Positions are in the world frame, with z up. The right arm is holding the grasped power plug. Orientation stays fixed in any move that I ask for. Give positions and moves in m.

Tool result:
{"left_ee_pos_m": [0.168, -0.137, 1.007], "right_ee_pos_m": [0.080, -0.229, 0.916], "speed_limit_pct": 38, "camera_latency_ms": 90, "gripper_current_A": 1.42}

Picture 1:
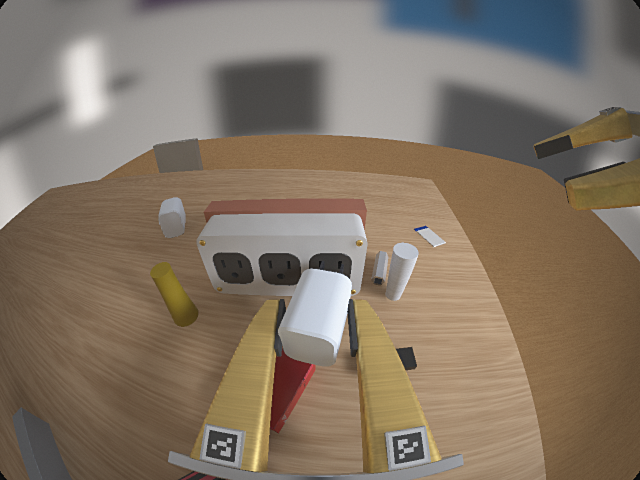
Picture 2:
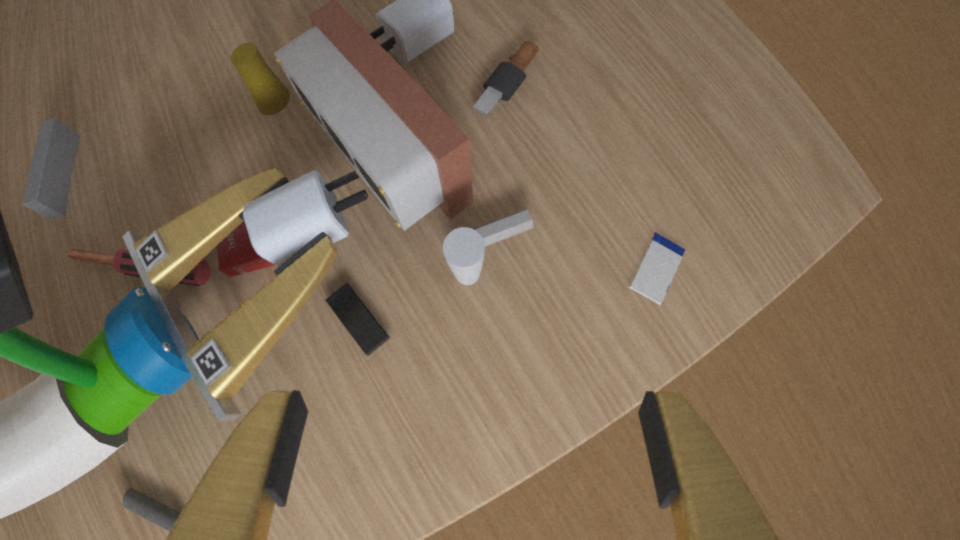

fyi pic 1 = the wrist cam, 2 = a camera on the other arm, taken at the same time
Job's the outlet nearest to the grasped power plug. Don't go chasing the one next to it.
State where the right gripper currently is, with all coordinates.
[0.080, -0.229, 0.916]
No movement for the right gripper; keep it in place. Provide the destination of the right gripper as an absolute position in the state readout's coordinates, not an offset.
[0.080, -0.229, 0.916]
